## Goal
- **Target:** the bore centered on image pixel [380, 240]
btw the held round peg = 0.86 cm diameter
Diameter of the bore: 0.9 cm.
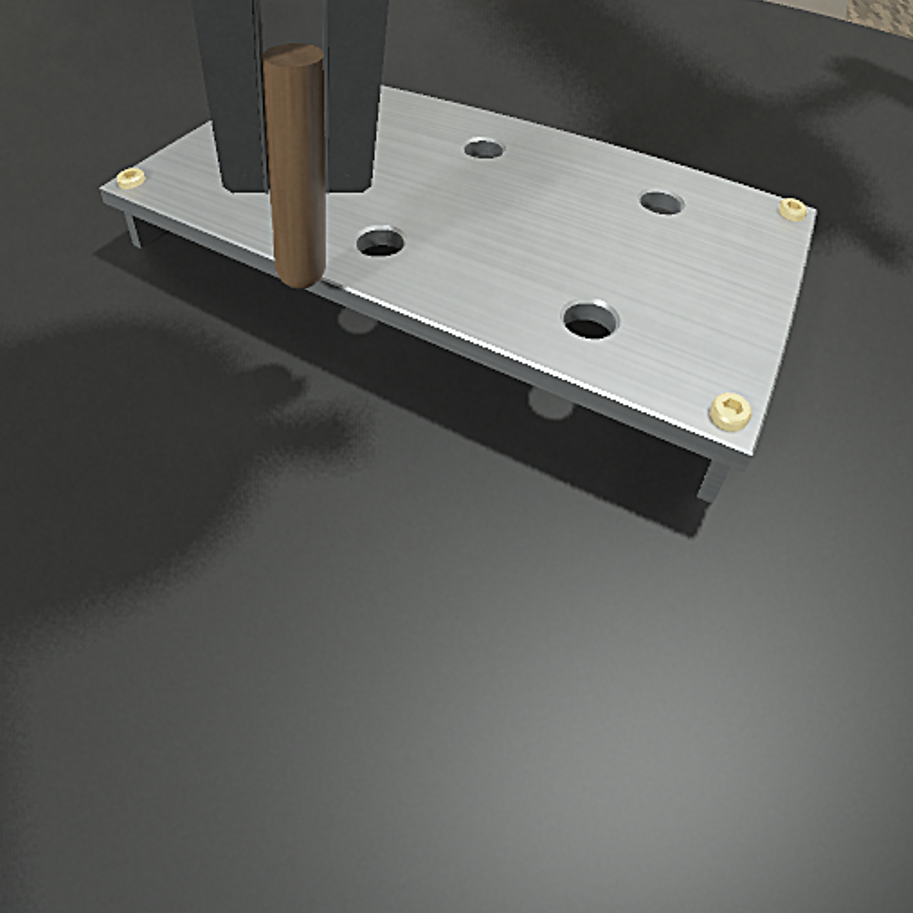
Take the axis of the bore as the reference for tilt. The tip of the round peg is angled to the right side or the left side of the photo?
It is angled to the left side.

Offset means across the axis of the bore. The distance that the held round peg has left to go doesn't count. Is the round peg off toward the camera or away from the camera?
toward the camera

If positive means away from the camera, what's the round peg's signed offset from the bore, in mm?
-14.2 mm

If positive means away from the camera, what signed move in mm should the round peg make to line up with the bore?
+14.2 mm

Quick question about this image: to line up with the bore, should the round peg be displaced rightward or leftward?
It should be displaced rightward.

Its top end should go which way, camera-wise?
Away from the camera.

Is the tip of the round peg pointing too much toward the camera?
No

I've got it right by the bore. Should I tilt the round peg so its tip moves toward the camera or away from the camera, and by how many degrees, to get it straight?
Tip toward the camera, 1.8°
